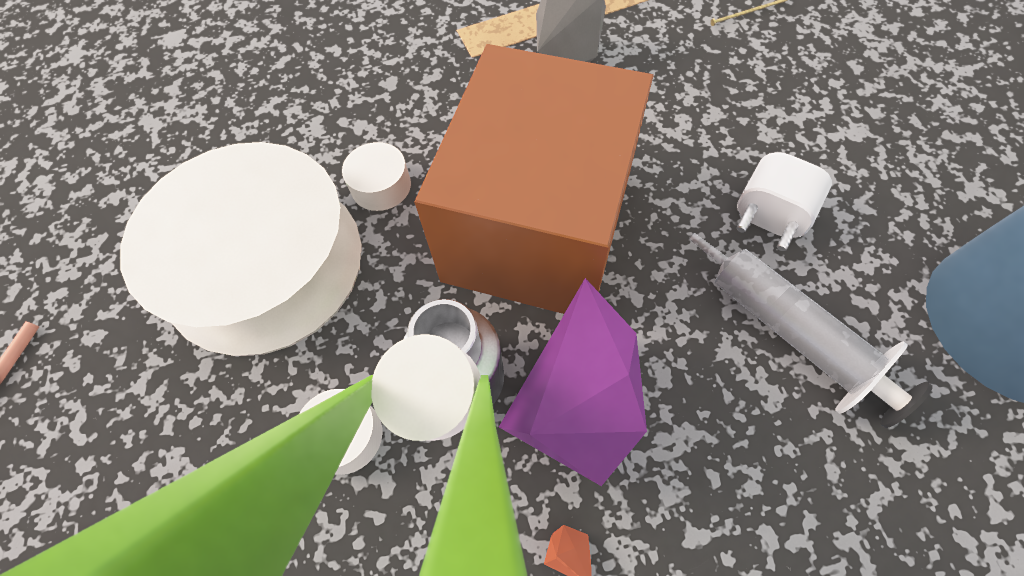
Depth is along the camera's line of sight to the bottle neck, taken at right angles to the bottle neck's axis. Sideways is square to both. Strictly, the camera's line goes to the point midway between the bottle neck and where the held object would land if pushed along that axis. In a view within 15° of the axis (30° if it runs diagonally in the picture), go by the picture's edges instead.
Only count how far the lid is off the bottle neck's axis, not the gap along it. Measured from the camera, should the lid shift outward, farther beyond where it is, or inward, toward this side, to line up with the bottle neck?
Outward
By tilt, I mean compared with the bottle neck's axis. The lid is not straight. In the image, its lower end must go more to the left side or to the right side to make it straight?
left
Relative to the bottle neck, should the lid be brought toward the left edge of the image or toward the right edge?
It should be brought toward the right edge.
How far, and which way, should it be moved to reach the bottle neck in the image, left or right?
10 mm right
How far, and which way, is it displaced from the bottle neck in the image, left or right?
10 mm left
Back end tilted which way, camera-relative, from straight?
Toward the camera.
